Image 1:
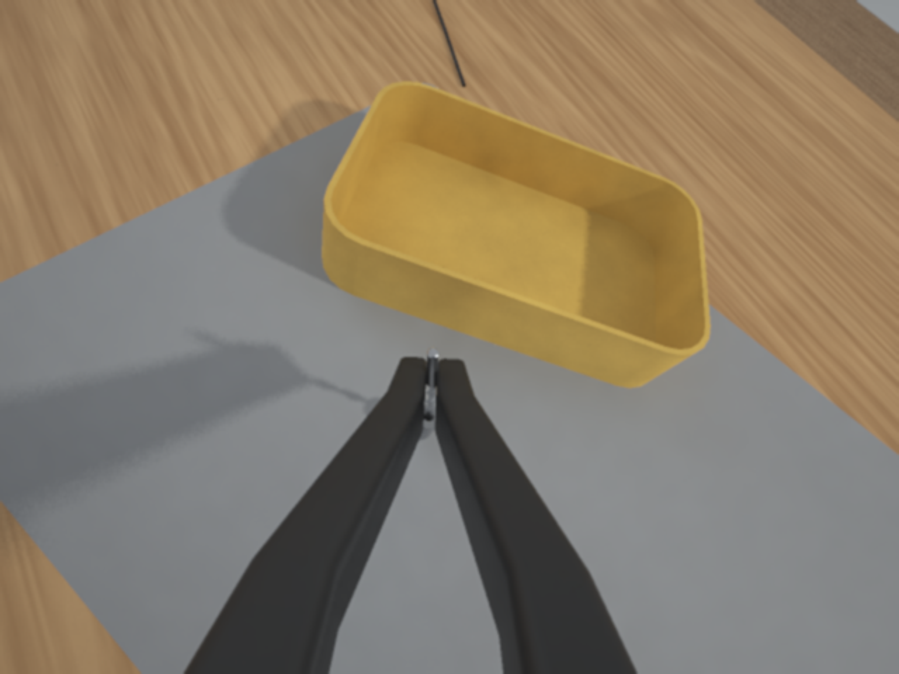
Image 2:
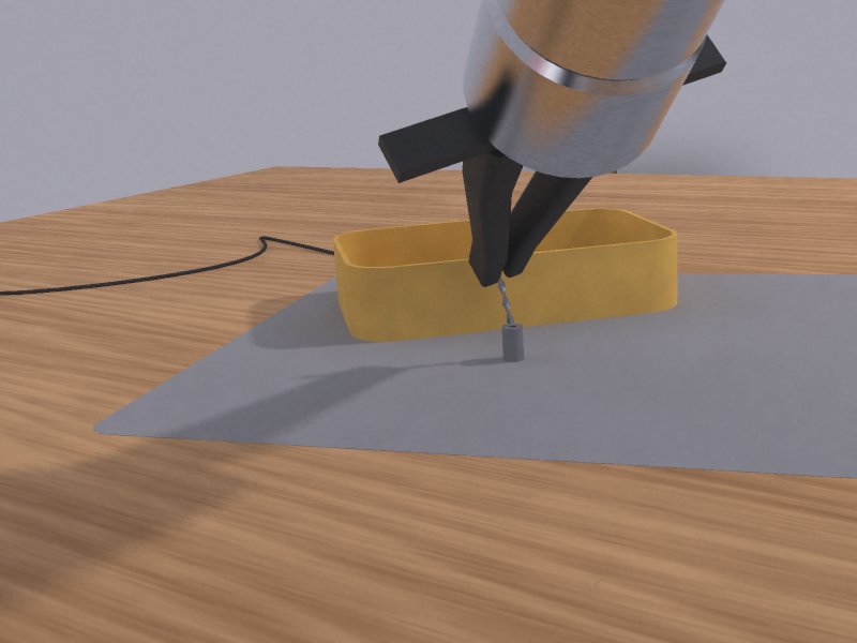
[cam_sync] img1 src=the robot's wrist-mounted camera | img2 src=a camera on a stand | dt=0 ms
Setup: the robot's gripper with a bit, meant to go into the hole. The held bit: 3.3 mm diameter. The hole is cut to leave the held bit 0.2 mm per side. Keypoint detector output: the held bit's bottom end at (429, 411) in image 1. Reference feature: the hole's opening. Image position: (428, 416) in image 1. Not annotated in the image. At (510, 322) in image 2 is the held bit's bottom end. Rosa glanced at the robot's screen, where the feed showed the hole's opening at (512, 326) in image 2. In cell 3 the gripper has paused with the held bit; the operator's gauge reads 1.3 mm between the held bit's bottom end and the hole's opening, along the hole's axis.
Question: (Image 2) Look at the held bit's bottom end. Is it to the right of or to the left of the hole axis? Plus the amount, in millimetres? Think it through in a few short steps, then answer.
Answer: Leading end at (510, 322), hole at (512, 326)
Gap along the axis ≈ 1.3 mm
Pushed straight in, it lands at (510, 325)
Its miss has a component of 1.3 px left
Scale that way ≈ 2.27 px/mm
Offset = 1.3 / 2.27 = 0.6 mm
So: left, 0.6 mm
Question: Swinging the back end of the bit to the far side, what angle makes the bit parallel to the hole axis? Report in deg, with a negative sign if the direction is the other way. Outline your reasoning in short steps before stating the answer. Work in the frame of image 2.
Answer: Leading end at (510, 322)
20 mm back along its center line: (500, 280)
If it were straight, that would be at (508, 278)
The difference has a component of 0.9 px to the near side
At about 0.53 px/mm, that's 0.9 / 0.53 = 1.7 mm
Its back end leans asin(1.7 / 20) = 5° that way, so its leading end points to the far side
So: 5
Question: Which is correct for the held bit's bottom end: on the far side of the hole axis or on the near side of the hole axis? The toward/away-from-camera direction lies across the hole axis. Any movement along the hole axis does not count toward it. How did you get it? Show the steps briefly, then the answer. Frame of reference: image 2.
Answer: Image 2: leading end at (510, 322), hole at (512, 326)
Image 1: leading end at (429, 411), hole at (428, 416)
Let g be the gap along the axis, d the offset away from image 2's camera, and s the offset to the right in image 2
s ≈ -0.6 mm
In image 2 it looks 1.6 mm out along the axis: 0.96 g + 0.27 d = 1.6
In image 1 it looks 1.6 mm out along the axis: 0.38 g + 0.92 d + 0.08 s = 1.6
Solving: g = 1.3 mm, d = 1.2 mm
So: far side
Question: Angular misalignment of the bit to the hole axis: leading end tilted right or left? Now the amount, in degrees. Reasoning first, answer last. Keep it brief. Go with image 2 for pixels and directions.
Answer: Leading end at (510, 322)
20 mm back along its center line: (500, 280)
If it were straight, that would be at (508, 278)
The difference has a component of 8.5 px left
At about 2.3 px/mm, that's 8.5 / 2.3 = 3.7 mm
Its back end leans asin(3.7 / 20) = 11° that way, so its leading end points right
So: right, 11°
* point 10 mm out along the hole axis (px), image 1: (435, 407)
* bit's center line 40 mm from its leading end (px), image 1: (432, 365)
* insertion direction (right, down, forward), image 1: [-0.24, 0.47, 0.85]
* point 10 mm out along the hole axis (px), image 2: (511, 304)
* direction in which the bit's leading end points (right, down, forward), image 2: [0.25, 0.91, 0.34]
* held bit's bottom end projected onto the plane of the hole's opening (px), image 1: (429, 412)
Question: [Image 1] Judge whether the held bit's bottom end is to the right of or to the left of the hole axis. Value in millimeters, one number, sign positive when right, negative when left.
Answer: 0.1
